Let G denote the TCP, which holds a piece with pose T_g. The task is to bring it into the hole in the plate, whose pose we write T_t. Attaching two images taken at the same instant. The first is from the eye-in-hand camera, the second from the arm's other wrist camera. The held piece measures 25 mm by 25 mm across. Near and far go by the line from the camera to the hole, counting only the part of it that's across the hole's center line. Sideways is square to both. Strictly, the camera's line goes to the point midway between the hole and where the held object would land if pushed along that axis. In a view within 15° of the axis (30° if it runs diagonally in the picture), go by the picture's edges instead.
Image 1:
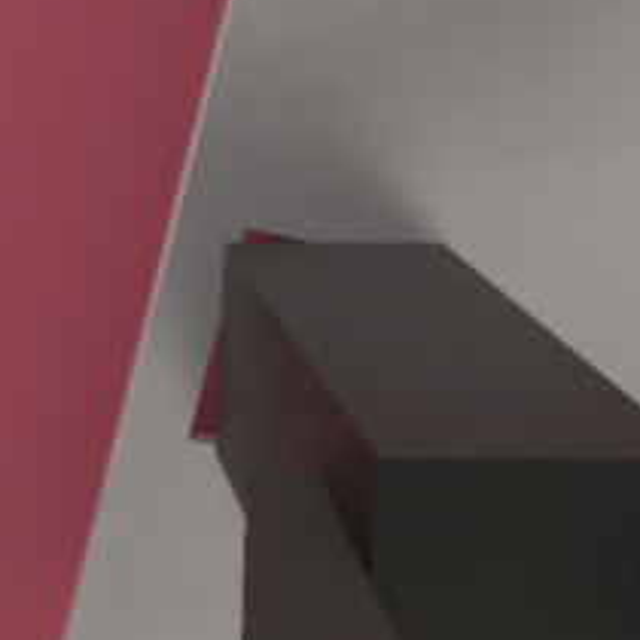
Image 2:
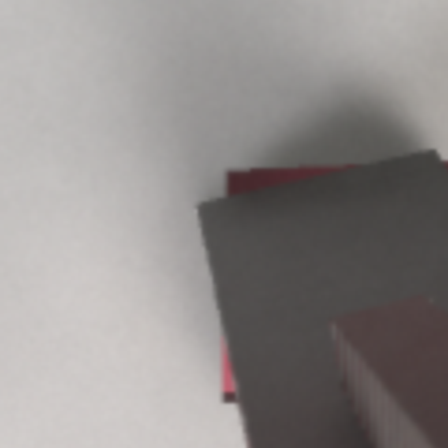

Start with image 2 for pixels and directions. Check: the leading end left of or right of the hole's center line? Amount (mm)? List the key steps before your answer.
Leading end at [334, 288], hole at [346, 284]
Gap along the axis ≈ 0.7 mm
Pushed straight in, it lands at [333, 286]
Its miss has a component of 11.8 px left
Scale that way ≈ 9.66 px/mm
Offset = 11.8 / 9.66 = 1.2 mm
=> 1.2 mm left
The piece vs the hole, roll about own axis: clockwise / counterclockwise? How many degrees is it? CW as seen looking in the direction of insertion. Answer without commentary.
12° counterclockwise
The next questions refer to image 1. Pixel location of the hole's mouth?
[323, 358]
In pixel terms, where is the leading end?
[326, 348]
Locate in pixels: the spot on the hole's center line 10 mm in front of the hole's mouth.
[338, 383]
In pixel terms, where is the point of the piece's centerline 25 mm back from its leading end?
[371, 406]
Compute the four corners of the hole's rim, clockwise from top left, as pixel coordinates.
[244, 228], [463, 273], [398, 482], [187, 439]
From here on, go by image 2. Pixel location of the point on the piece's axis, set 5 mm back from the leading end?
[340, 302]
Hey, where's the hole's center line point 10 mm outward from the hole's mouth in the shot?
[362, 313]
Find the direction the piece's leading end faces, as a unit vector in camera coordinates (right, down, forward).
[0.08, -0.41, 0.91]
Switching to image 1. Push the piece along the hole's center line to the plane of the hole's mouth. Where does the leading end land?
[325, 347]
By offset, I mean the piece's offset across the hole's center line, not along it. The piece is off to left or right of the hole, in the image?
Right
